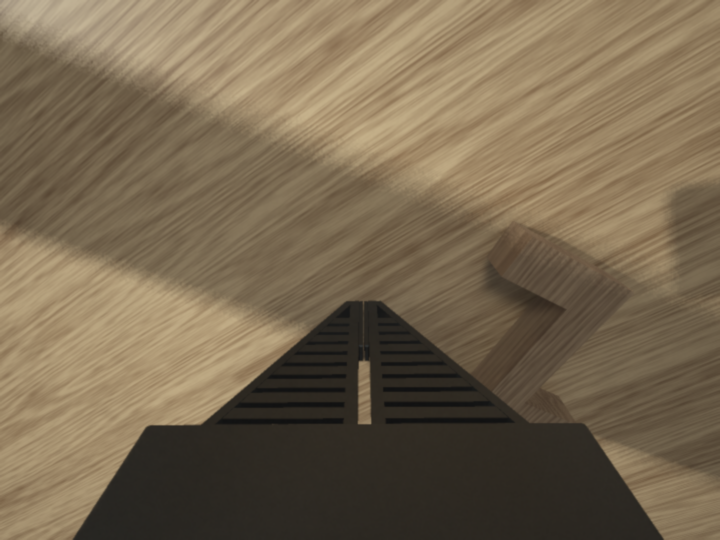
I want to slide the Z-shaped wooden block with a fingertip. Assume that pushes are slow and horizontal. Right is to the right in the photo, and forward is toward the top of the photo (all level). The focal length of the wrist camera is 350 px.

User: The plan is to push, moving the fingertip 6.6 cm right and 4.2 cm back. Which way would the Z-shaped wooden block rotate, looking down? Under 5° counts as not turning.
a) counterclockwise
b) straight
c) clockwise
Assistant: a
